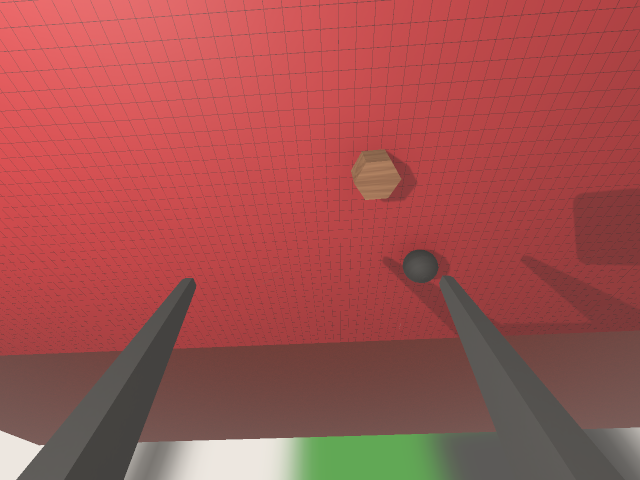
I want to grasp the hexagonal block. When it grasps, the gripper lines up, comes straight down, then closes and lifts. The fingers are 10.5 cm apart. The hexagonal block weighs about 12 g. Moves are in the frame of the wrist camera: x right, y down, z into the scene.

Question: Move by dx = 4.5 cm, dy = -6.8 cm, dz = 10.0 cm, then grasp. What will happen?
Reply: It's held firmly, and lifts cleanly.

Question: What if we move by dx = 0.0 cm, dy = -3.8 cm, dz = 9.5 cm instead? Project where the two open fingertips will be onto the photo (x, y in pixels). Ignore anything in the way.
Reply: (252, 213) and (384, 212)

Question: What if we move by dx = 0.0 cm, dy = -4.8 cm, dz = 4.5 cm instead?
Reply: (231, 190) and (405, 189)

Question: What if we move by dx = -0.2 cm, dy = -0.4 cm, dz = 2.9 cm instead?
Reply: (216, 264) and (411, 263)

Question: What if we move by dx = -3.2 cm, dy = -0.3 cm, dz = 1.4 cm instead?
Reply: (142, 270) and (360, 269)

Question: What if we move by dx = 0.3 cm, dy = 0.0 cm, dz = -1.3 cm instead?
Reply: (186, 287) and (465, 284)

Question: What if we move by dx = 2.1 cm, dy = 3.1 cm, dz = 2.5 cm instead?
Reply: (257, 333) and (458, 331)

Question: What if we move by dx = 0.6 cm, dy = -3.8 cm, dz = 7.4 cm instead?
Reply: (253, 211) and (400, 210)

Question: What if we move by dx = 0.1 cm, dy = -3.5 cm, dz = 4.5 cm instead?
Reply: (233, 210) and (407, 209)
